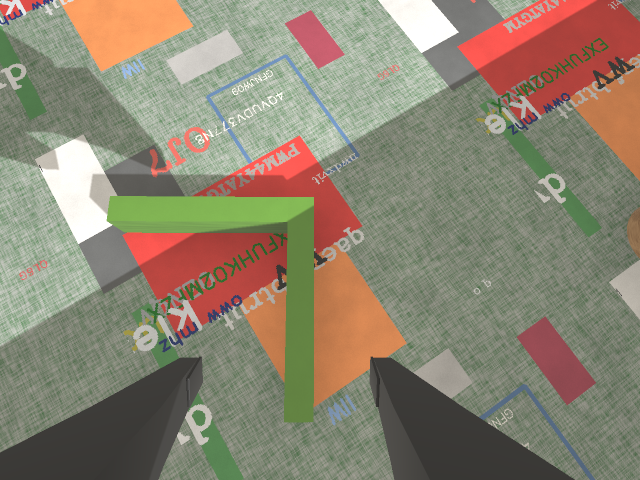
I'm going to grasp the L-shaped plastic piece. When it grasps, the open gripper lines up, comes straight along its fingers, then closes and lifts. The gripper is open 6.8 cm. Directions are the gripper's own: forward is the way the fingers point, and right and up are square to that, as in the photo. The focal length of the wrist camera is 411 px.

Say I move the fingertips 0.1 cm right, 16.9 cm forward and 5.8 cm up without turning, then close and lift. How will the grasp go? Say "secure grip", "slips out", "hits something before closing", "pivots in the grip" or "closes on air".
closes on air

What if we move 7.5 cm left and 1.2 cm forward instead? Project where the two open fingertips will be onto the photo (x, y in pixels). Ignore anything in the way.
(36, 355) and (194, 355)

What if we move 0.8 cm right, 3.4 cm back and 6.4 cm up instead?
(189, 225) and (416, 226)

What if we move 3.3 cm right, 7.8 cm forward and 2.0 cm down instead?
(292, 338) and (405, 338)

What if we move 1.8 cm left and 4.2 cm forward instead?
(189, 329) and (323, 329)

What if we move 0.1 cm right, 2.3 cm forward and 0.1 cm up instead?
(217, 342) and (364, 342)

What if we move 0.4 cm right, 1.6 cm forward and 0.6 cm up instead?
(221, 338) and (375, 339)

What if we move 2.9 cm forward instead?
(218, 339) and (361, 340)
